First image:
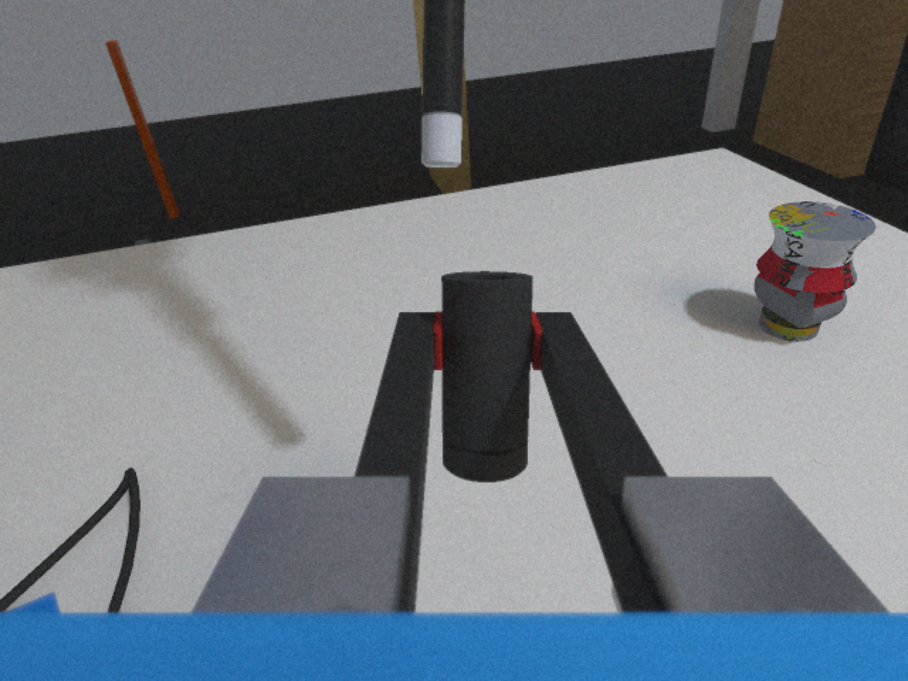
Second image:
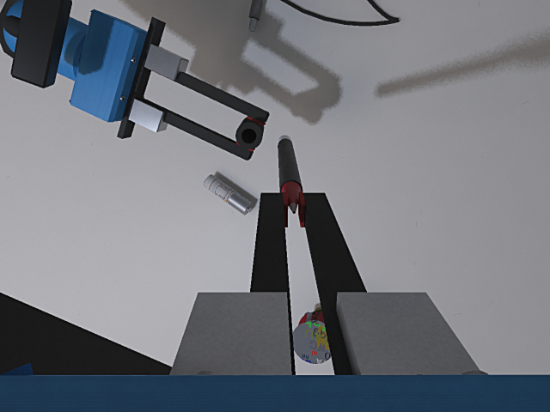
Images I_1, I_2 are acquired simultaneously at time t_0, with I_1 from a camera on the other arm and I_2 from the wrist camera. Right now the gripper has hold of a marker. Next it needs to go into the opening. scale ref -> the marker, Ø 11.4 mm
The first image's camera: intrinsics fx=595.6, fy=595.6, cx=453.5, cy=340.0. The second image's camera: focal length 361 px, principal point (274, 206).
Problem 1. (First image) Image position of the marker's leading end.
(441, 166)
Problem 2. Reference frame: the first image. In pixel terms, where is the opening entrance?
(487, 276)
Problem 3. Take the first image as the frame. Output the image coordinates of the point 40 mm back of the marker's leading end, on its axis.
(444, 16)
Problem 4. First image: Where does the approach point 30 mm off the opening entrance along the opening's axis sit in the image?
(488, 154)
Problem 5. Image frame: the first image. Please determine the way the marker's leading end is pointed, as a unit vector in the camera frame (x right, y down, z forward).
[-0.02, 0.98, 0.21]
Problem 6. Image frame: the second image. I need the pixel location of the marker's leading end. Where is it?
(284, 142)
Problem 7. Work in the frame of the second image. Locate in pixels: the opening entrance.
(249, 136)
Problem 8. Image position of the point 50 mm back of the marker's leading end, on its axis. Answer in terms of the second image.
(286, 157)
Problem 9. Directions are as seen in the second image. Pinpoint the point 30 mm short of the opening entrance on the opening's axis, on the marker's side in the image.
(246, 142)
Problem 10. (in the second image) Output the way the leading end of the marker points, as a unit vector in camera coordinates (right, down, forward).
[0.00, -0.37, 0.93]
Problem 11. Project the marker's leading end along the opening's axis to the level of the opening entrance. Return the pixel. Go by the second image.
(283, 136)
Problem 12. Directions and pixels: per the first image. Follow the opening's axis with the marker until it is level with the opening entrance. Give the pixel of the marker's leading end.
(441, 265)
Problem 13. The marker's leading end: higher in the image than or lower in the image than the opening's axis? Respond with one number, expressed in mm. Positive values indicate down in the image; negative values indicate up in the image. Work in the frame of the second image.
0.0
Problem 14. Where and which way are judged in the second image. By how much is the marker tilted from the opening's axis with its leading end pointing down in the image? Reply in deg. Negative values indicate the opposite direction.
-2
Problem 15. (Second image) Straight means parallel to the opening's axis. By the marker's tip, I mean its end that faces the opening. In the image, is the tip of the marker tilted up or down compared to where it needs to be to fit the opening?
up
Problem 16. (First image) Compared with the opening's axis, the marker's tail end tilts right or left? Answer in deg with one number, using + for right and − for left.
1
